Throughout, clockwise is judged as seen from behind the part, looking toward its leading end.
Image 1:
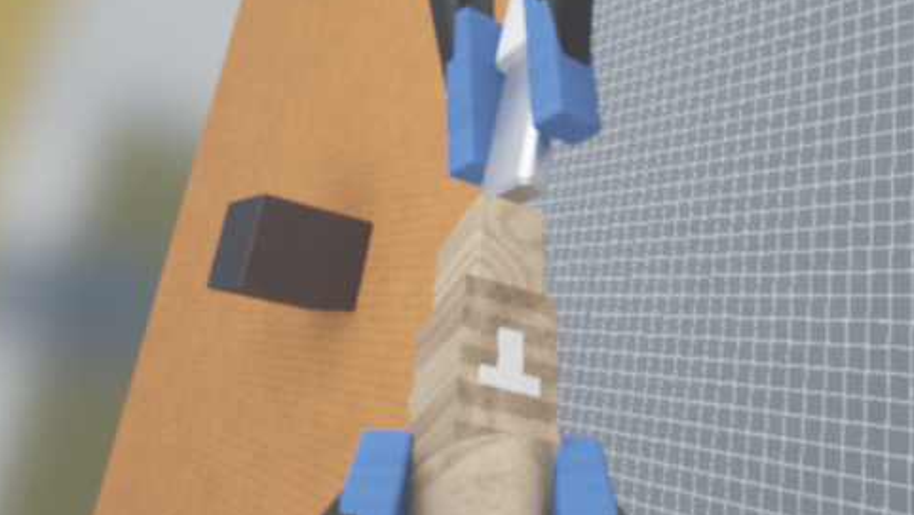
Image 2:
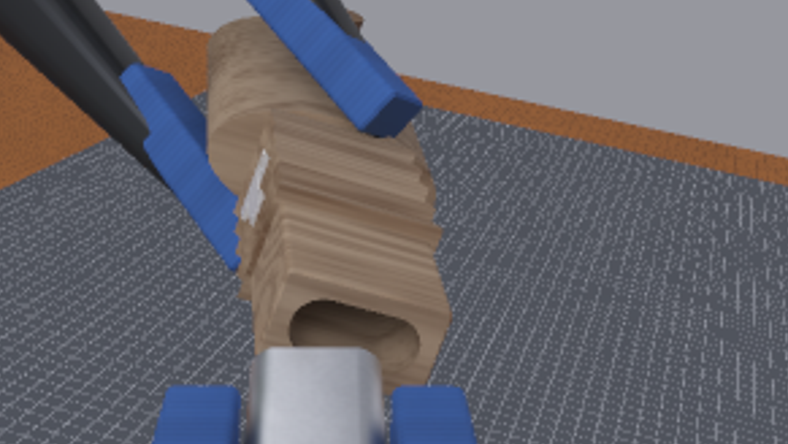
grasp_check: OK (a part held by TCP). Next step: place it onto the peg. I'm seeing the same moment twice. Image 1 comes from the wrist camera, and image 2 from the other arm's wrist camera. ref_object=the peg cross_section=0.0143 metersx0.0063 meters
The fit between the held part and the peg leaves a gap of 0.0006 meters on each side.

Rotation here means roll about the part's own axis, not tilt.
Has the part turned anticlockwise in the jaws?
no

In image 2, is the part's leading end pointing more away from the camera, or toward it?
toward

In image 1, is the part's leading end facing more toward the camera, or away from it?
away

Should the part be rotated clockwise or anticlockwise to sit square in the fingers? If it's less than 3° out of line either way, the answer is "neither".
anticlockwise
